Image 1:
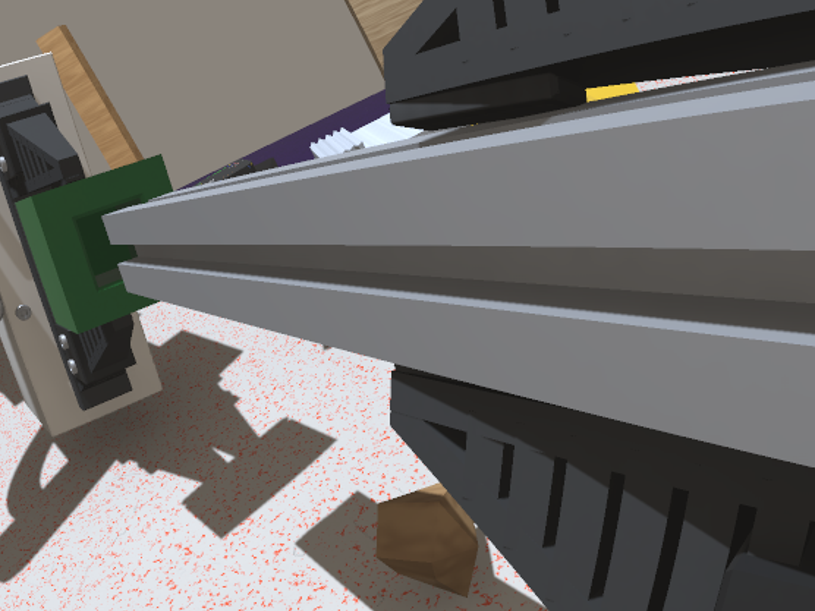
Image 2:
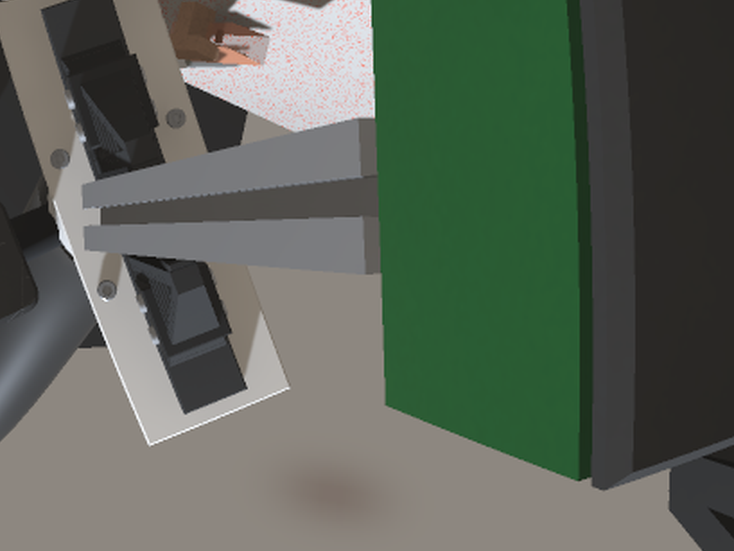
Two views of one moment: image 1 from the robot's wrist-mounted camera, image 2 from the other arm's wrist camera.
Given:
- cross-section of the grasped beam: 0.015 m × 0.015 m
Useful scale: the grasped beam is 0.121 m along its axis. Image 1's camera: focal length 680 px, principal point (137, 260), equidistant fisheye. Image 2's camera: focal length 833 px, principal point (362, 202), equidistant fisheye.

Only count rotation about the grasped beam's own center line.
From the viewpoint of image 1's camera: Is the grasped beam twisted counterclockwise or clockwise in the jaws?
Counterclockwise
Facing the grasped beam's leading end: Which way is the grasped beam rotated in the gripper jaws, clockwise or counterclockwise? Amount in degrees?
Clockwise, 18 deg
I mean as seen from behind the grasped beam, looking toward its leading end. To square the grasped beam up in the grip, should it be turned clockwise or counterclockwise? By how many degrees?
Clockwise, 18 deg
